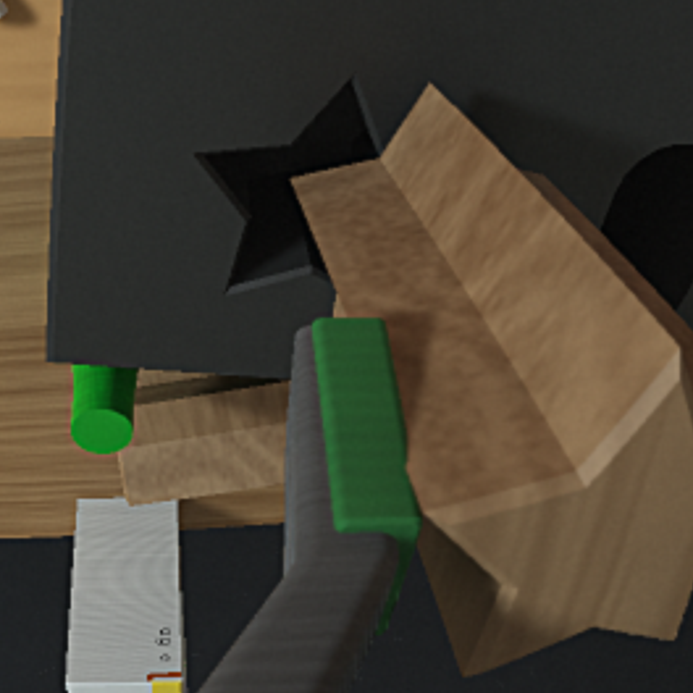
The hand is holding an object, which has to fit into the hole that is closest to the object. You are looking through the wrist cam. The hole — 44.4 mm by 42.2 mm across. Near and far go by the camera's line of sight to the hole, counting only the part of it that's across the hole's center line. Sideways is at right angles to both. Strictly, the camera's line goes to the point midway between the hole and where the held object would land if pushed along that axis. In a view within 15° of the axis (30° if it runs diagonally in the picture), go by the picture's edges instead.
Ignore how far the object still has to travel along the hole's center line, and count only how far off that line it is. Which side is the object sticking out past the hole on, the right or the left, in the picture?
right

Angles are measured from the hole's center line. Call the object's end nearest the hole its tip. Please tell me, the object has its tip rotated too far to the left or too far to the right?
Too far to the left.

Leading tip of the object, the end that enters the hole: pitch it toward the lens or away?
Toward the lens

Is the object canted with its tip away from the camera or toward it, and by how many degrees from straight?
Tip away from the camera, 6°

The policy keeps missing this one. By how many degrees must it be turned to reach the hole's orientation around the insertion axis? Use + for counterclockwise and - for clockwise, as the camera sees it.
-7°

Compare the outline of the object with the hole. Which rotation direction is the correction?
Clockwise

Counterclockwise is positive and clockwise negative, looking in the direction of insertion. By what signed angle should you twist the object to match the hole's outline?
-7°
